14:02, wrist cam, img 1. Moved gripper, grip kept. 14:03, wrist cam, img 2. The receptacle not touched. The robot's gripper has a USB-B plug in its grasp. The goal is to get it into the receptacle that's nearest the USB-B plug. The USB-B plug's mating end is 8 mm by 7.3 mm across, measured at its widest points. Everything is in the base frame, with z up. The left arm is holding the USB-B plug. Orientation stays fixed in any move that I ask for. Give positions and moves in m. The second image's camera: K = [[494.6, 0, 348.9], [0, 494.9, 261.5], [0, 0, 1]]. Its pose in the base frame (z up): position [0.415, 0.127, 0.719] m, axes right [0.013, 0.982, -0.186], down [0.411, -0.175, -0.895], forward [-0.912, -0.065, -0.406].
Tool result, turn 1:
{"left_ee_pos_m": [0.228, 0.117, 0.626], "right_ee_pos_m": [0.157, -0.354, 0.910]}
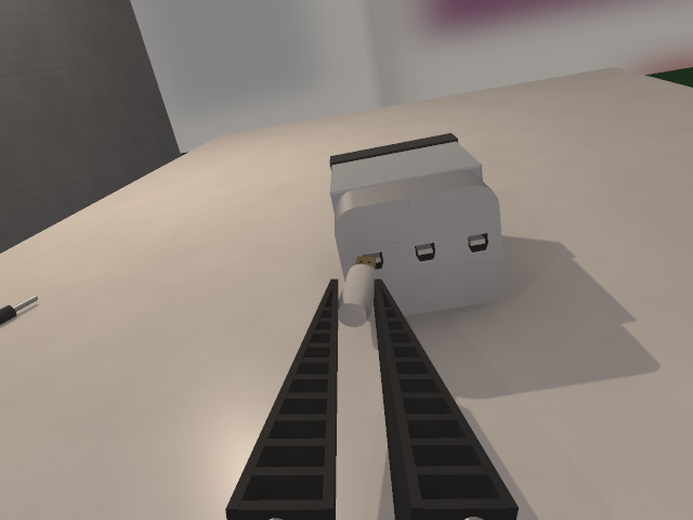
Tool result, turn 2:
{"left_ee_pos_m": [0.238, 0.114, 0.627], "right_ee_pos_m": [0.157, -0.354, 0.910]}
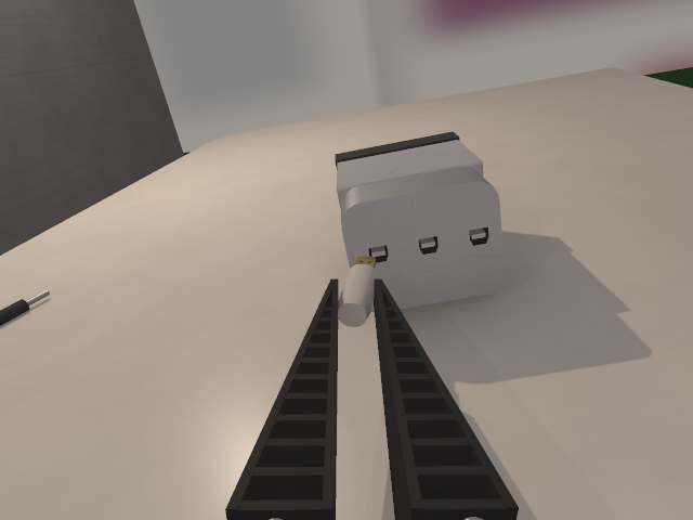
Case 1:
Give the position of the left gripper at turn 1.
[0.228, 0.117, 0.626]
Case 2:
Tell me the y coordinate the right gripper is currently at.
-0.354 m
